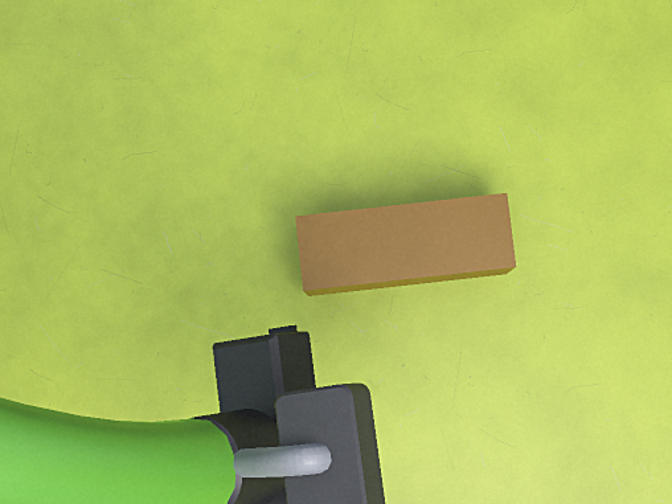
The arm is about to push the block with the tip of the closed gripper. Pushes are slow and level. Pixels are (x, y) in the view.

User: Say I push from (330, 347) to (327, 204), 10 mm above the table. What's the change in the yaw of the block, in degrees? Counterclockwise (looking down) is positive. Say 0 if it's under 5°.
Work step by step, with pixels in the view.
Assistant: In the view, it goes mostly up.
The center of mass is at (404, 246).
The push's line passes left of the center of mass.
Pushing up, left of the center of mass, turns it clockwise.
Answer: -43
